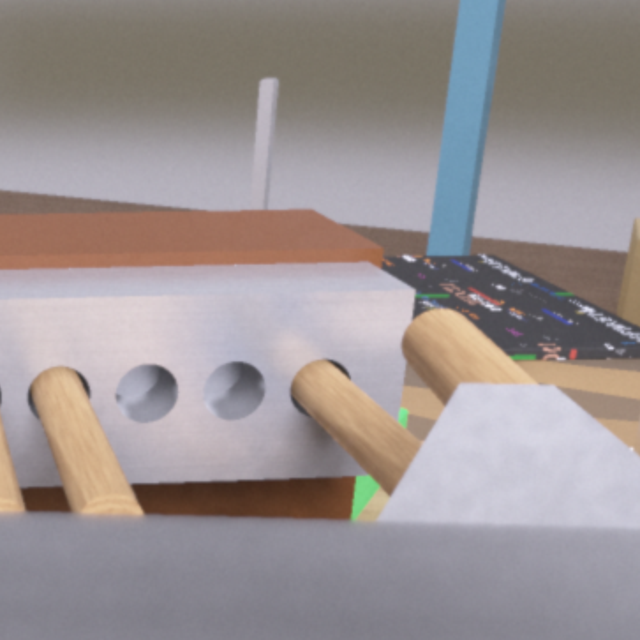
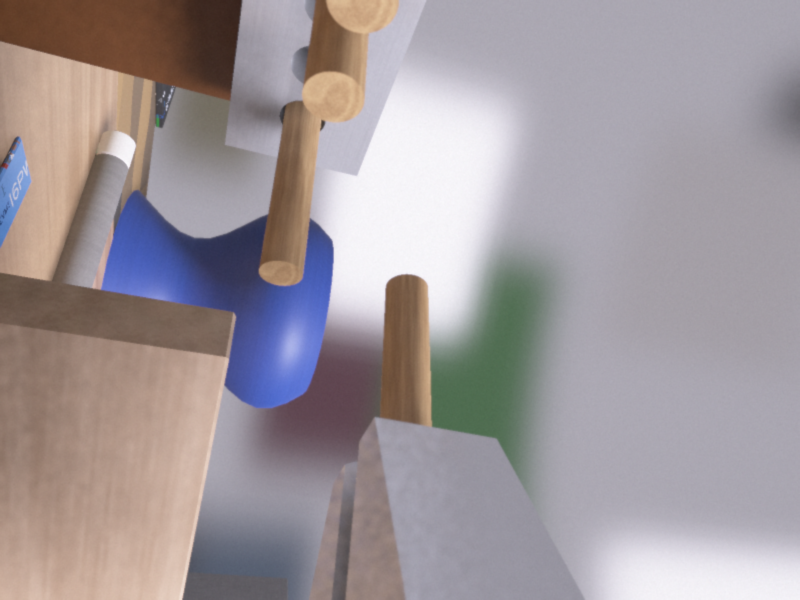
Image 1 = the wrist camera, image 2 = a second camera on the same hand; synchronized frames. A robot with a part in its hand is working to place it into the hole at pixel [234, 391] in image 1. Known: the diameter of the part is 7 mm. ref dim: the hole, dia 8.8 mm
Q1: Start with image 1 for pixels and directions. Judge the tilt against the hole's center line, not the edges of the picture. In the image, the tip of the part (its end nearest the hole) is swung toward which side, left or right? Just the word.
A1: right

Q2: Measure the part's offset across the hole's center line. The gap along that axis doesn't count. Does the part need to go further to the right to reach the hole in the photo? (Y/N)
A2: N

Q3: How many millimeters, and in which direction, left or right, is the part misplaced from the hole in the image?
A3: 7.4 mm, right

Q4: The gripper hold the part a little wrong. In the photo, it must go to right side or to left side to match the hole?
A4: Left side

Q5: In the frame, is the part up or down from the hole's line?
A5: It's up from the line in the frame.

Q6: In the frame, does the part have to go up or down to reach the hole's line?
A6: It has to go down in the frame.

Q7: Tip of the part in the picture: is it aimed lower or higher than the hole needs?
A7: higher
